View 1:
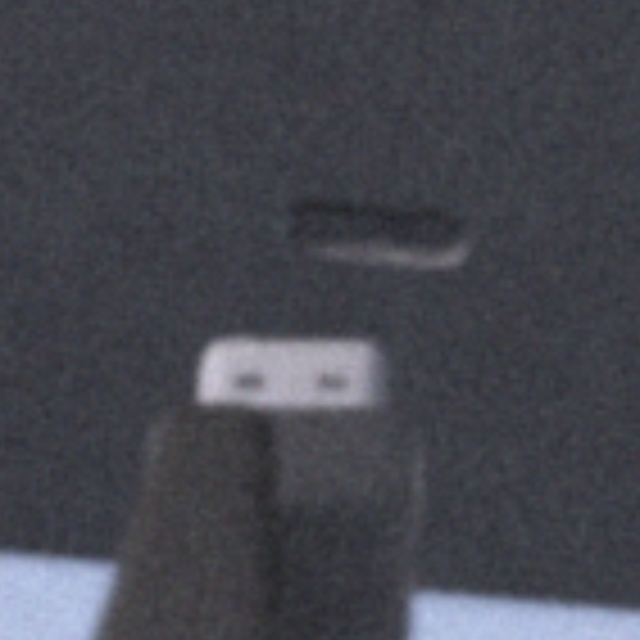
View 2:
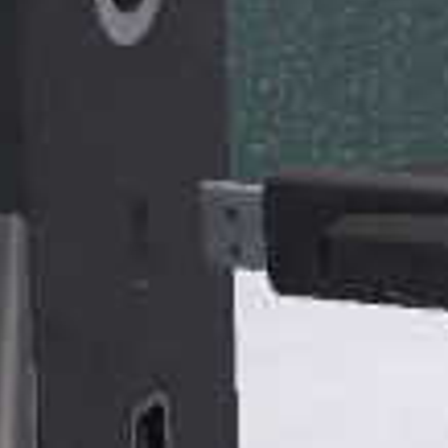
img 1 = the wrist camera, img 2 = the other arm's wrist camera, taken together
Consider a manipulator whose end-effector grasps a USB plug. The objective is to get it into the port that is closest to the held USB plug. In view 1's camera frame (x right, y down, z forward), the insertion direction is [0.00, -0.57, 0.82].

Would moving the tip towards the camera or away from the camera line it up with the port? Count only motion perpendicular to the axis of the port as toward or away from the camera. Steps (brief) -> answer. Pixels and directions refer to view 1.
View 1: tip at (296, 360), port at (374, 233)
View 2: tip at (205, 224), port at (141, 242)
Let g be the gap along the axis, d the offset away from view 1's camera, and s the offset to the right in view 1
s ≈ -3.1 mm
In view 1 it looks 6.0 mm out along the axis: 0.58 g + 0.82 d + 0.01 s = 6.0
In view 2 it looks 5.8 mm out along the axis: 0.91 g - 0.4 d + 0.14 s = 5.8
Solving: g = 7.7 mm, d = 1.9 mm
So: Towards
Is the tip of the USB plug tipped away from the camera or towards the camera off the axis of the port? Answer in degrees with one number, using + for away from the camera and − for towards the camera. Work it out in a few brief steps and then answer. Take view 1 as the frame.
Tip at (296, 360)
10 mm back along its center line: (281, 497)
If it were straight, that would be at (283, 498)
The difference has a component of 0.6 px towards the camera
At about 17.95 px/mm, that's 0.6 / 17.95 = 0.0 mm
Its back end leans asin(0.0 / 10) = 0° that way
So: 0
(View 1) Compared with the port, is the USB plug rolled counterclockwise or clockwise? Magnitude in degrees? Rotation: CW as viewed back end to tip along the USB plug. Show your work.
Across its tip, its midline runs from (205, 360) to (387, 360)
Matched to the port, that would run from (205, 351) to (386, 369)
So it's rolled about 7° counterclockwise
So: Counterclockwise, 7°
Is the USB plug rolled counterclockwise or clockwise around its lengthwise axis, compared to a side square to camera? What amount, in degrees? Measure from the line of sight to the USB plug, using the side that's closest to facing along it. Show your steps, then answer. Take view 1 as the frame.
Across its tip, its midline runs from (205, 360) to (387, 360)
Square to the camera, that would run from (205, 351) to (386, 369)
So it's rolled about 7° counterclockwise
So: Counterclockwise, 7°
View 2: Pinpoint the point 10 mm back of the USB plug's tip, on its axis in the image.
(306, 232)
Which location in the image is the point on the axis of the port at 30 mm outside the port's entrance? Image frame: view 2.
(443, 271)
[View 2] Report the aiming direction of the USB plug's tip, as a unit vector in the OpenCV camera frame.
[-0.91, -0.09, 0.39]
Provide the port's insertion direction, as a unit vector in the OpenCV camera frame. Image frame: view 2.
[-0.91, -0.09, 0.40]
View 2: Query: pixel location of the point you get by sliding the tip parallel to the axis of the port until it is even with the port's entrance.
(130, 217)
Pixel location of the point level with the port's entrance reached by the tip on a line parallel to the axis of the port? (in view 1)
(305, 261)
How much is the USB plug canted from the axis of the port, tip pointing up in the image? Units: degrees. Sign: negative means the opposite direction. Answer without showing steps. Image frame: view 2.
0
